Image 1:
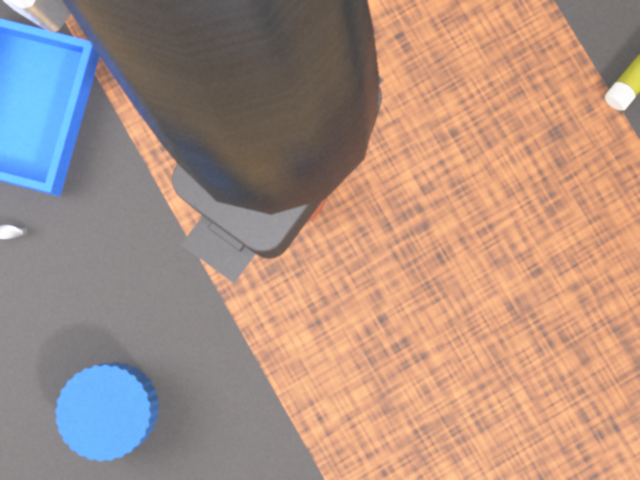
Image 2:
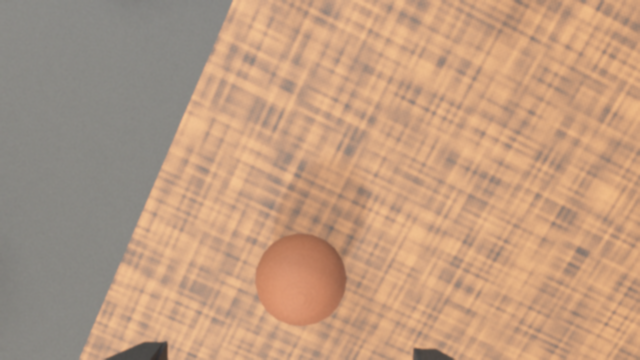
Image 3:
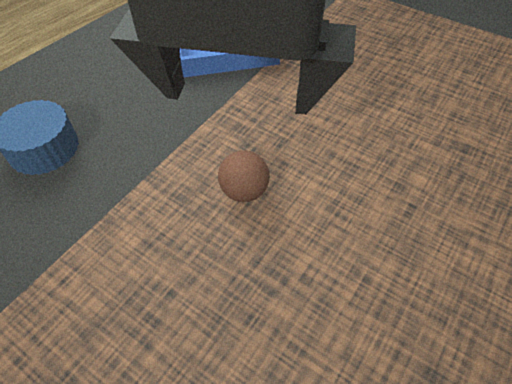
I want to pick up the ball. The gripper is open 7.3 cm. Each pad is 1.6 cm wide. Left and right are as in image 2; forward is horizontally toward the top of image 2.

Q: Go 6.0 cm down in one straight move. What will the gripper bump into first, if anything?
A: Nothing
